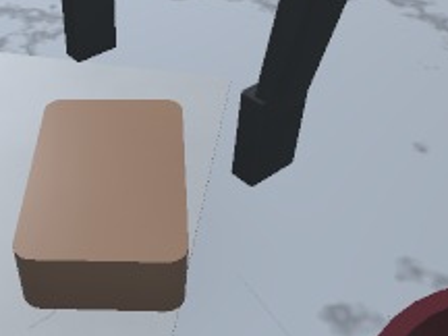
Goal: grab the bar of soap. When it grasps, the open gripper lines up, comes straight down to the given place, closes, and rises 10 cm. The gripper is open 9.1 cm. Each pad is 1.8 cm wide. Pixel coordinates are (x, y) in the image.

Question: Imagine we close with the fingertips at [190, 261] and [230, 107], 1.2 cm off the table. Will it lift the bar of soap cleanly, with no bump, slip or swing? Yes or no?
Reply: No
